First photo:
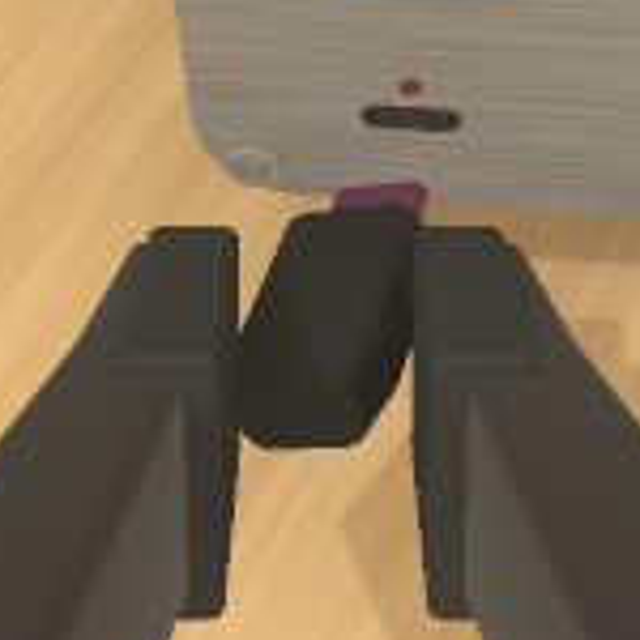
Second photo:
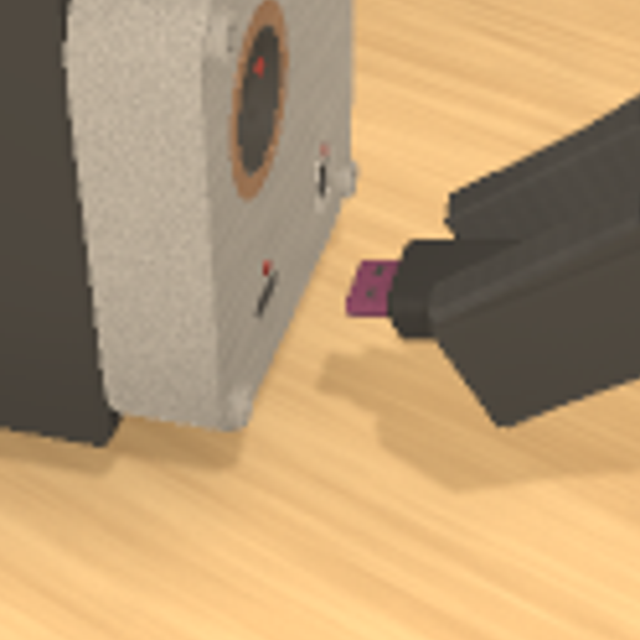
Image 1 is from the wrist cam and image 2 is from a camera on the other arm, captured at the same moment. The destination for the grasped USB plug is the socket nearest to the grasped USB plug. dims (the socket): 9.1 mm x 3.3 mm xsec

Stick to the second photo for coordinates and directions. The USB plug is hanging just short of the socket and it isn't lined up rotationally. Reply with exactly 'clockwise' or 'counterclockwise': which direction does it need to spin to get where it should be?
clockwise

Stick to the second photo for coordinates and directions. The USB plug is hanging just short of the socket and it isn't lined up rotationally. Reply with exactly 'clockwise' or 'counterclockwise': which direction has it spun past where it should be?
counterclockwise

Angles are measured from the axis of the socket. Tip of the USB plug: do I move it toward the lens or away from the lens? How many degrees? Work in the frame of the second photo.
Toward the lens, 14.8°

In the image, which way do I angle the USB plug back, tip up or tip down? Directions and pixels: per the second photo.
Tip up

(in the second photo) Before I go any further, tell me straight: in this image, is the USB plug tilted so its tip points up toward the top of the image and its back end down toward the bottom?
No

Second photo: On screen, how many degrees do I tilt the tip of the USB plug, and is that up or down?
6.4°, up

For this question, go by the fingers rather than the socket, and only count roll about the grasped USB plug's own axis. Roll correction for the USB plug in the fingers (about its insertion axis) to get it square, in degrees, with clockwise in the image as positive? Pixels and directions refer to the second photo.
17.4°

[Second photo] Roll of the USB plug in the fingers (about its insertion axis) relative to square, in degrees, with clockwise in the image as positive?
-17.4°

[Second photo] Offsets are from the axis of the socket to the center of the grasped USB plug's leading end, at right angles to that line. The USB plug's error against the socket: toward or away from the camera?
Toward

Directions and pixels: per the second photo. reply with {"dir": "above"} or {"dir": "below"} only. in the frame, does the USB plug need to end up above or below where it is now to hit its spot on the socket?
{"dir": "below"}

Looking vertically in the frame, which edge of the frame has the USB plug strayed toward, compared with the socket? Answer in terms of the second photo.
The top edge

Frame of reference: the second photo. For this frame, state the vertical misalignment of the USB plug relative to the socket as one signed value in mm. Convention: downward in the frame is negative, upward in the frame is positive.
+3 mm
